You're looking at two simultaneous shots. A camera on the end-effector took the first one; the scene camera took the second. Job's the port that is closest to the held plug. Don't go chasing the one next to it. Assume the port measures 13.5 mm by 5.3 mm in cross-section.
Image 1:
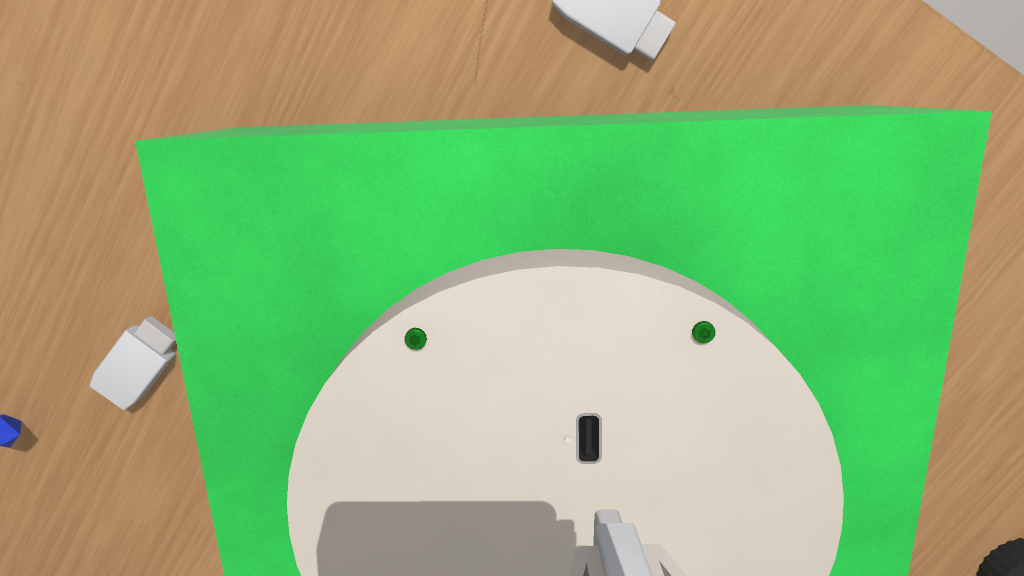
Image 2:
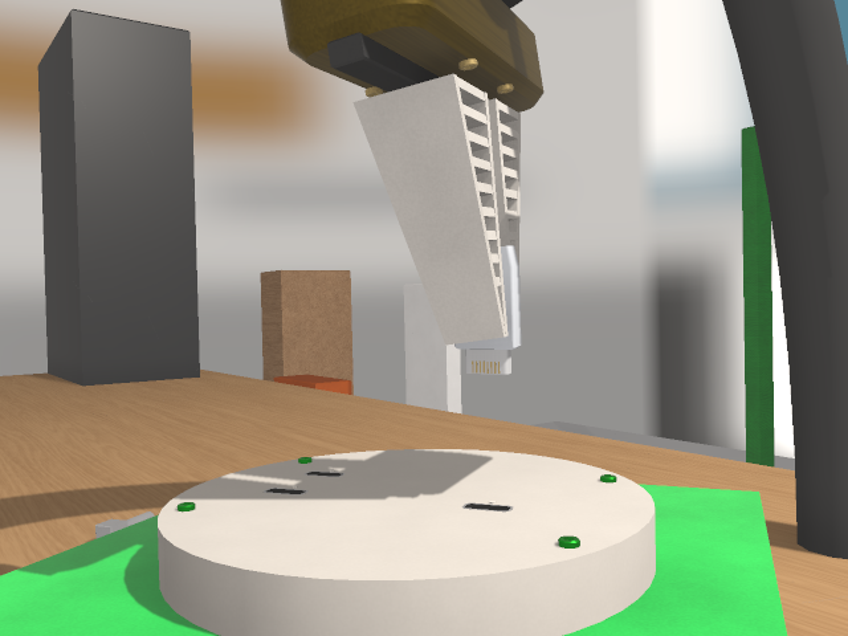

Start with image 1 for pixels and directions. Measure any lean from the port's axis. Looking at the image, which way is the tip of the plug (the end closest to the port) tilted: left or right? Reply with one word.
left
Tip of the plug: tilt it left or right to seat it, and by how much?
Right by 4°
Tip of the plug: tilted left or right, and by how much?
Left by 4°
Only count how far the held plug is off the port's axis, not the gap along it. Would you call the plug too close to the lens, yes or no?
Yes
